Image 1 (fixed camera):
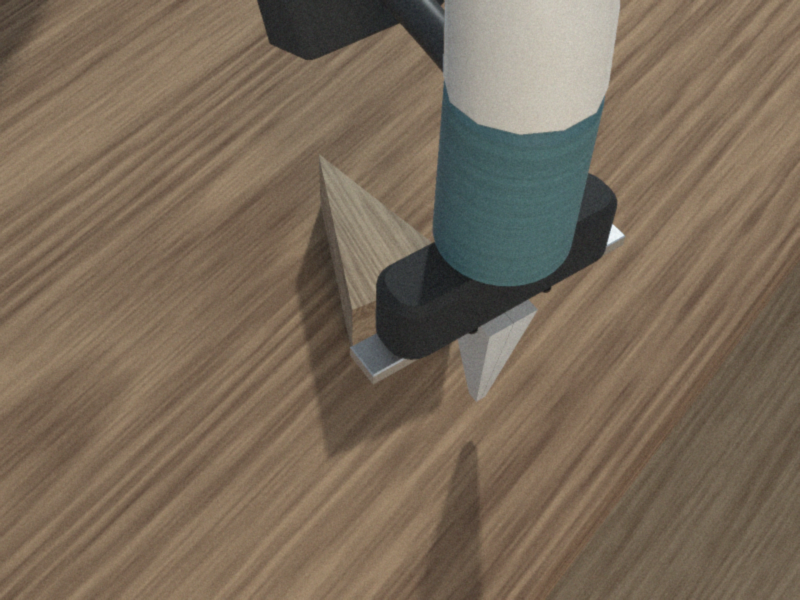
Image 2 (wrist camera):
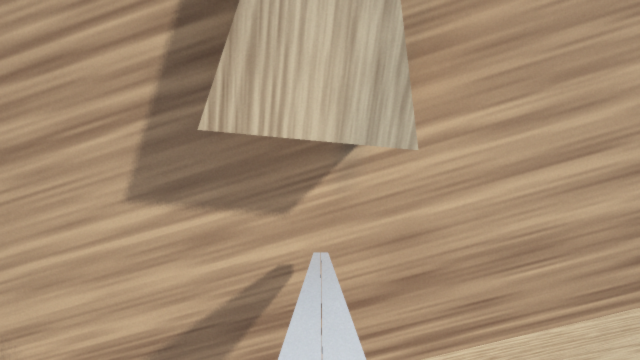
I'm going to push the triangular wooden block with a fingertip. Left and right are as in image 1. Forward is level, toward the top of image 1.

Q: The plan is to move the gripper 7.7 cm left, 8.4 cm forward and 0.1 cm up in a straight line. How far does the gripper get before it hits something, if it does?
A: About 4.3 cm
